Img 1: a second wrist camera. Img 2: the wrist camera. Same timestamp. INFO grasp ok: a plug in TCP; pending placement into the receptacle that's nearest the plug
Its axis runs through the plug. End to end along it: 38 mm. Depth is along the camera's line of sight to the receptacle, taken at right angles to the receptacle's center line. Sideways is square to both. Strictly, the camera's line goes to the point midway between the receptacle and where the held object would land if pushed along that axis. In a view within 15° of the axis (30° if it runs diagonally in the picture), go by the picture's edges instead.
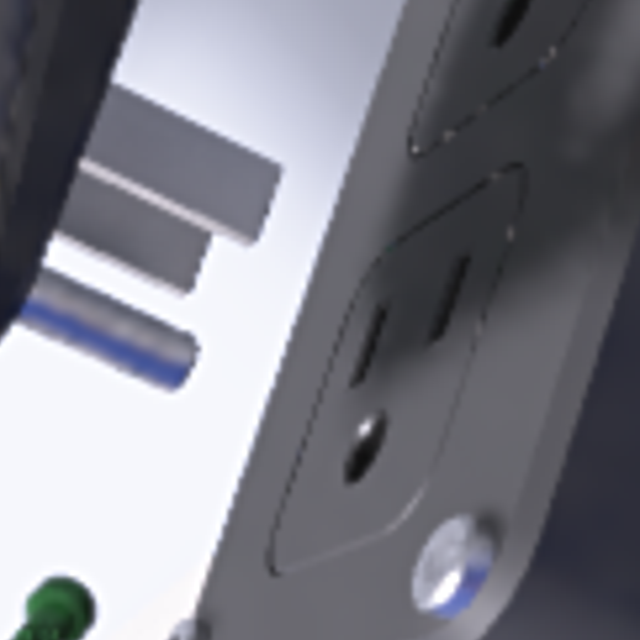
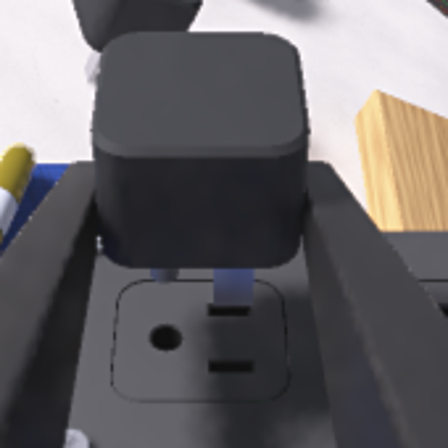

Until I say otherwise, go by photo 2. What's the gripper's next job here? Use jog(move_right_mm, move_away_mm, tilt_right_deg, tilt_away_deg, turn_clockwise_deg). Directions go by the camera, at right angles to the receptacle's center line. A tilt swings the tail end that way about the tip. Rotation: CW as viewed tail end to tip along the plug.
jog(0.0, -0.3, 0, 0, 0)
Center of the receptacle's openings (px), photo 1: (388, 379)
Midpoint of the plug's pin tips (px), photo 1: (212, 297)
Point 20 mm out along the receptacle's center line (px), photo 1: (157, 269)
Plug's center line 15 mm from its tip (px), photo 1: (32, 212)
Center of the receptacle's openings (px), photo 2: (200, 337)
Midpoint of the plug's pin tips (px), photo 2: (200, 274)
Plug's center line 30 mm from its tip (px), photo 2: (200, 130)
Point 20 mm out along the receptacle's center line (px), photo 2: (200, 255)
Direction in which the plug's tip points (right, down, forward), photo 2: [0.00, 0.76, 0.65]
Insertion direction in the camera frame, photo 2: [0.00, 0.76, 0.65]
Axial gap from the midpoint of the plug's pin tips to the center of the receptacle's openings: 15 mm
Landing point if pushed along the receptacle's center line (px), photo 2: (200, 335)
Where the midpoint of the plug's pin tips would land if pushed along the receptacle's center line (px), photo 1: (386, 380)
